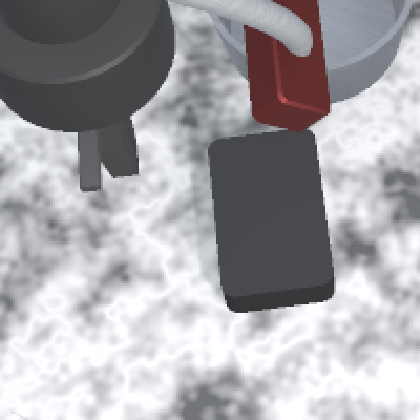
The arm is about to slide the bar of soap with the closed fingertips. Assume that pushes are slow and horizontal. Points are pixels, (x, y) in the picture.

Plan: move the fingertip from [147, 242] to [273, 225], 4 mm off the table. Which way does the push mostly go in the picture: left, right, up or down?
right

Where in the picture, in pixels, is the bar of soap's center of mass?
[271, 219]

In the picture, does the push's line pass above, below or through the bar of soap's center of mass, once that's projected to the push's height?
Through it

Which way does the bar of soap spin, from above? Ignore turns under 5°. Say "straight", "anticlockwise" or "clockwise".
straight
